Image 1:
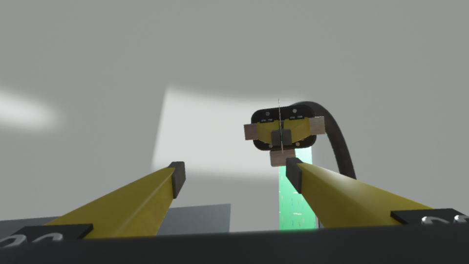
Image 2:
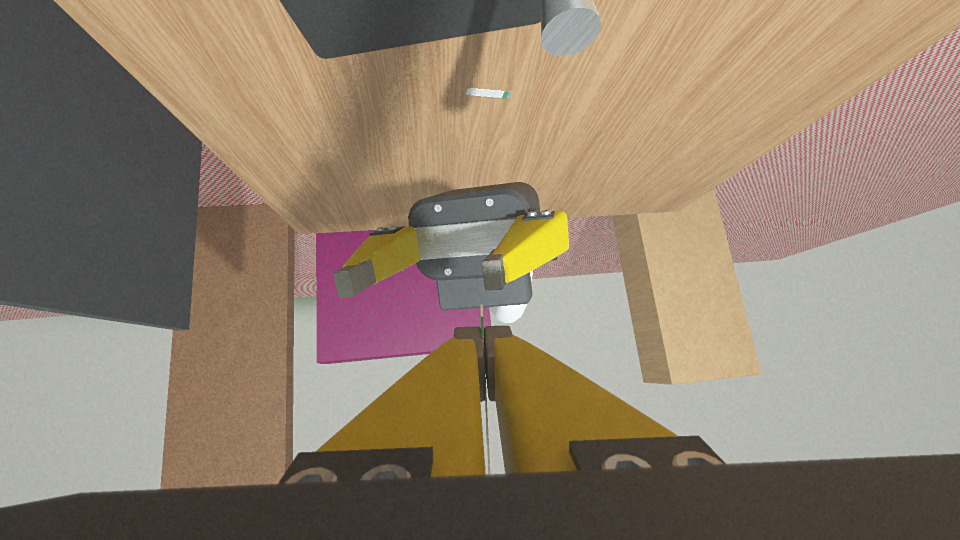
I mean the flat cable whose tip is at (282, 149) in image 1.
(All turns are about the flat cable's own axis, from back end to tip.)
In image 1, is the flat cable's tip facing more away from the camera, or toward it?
Toward
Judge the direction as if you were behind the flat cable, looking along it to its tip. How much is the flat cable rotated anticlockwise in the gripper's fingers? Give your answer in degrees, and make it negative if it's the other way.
1.1
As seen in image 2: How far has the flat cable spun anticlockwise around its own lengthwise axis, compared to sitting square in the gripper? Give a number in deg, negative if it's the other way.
1.1
